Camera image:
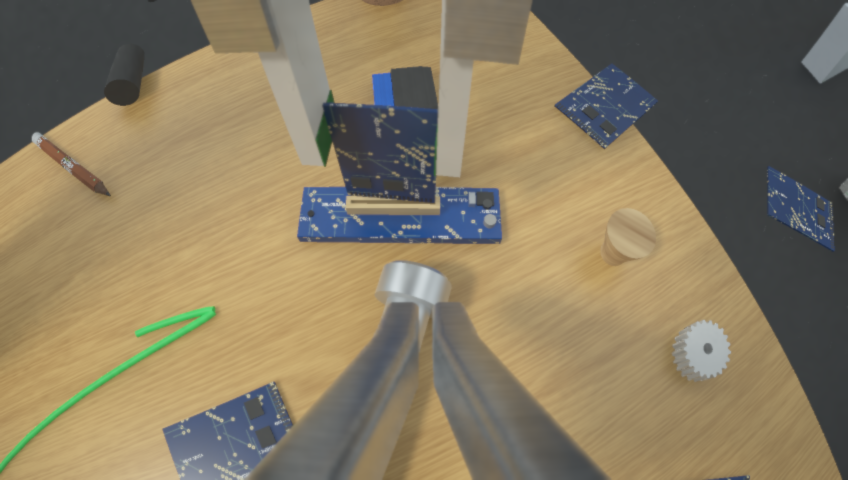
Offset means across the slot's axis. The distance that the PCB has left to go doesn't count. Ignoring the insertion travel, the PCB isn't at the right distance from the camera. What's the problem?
It's too close to the camera.
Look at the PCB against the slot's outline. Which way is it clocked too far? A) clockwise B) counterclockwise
A
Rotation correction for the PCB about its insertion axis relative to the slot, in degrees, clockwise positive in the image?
-6
